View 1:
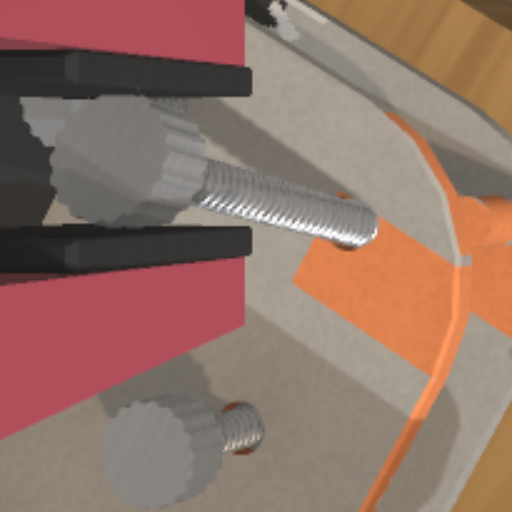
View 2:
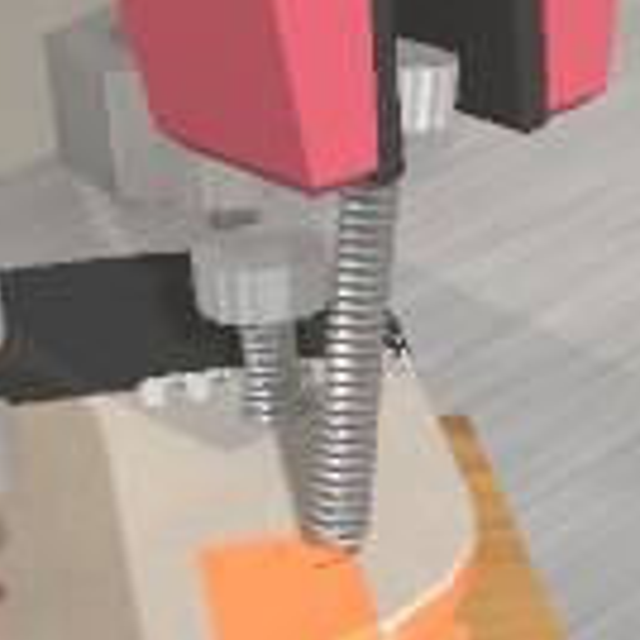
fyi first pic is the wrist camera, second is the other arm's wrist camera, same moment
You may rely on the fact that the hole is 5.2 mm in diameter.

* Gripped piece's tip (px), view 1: (361, 226)
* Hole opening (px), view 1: (347, 223)
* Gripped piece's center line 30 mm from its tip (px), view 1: (129, 161)
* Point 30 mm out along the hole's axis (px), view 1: (107, 241)
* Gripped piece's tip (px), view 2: (338, 536)
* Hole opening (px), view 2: (319, 547)
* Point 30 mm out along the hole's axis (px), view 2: (278, 115)
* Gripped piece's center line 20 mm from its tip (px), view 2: (365, 239)
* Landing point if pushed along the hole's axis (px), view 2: (341, 560)
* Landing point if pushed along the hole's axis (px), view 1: (372, 225)

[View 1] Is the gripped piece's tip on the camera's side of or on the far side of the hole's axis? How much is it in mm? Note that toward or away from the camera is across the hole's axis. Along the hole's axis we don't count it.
Camera's side, 2.5 mm

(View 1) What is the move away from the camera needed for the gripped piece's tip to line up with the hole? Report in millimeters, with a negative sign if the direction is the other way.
2.5

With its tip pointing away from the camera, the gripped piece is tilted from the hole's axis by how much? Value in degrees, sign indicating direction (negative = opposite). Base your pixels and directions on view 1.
2

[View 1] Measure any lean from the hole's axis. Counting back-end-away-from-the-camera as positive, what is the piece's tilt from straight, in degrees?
-2 degrees

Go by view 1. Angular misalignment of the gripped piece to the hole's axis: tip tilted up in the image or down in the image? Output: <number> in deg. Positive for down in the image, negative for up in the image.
11
